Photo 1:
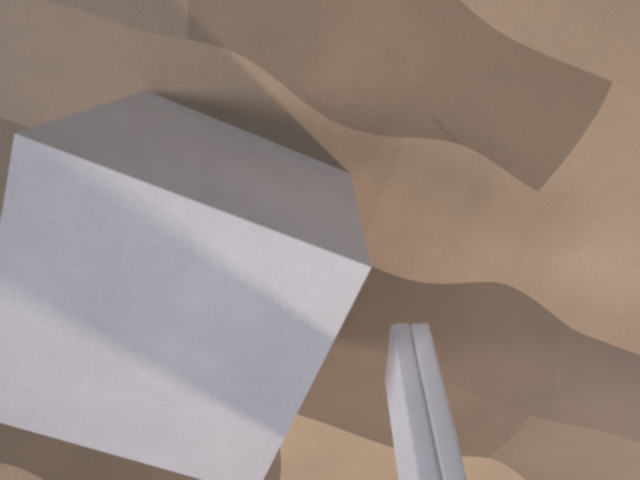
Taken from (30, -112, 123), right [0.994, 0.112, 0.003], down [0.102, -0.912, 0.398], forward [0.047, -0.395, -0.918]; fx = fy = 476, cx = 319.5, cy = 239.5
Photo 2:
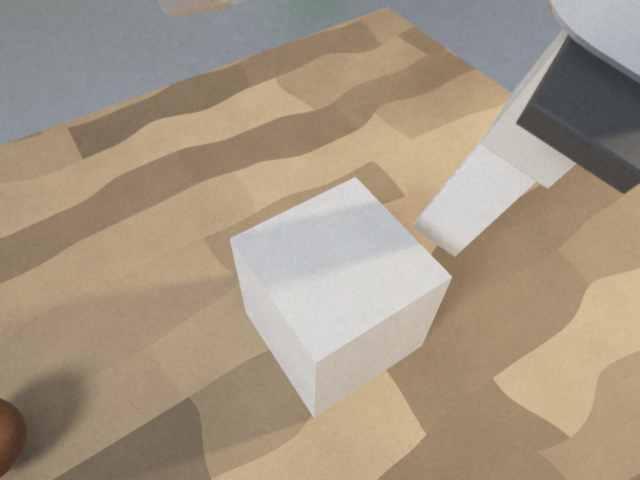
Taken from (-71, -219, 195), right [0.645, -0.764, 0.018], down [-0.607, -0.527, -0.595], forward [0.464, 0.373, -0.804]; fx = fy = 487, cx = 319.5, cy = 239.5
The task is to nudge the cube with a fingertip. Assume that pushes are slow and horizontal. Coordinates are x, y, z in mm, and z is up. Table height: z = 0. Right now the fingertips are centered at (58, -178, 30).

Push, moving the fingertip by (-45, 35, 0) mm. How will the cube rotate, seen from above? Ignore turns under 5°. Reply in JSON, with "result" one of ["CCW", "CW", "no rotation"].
{"result": "CCW"}

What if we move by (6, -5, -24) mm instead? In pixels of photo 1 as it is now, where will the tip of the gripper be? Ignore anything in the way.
(408, 316)

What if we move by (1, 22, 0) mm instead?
(428, 271)
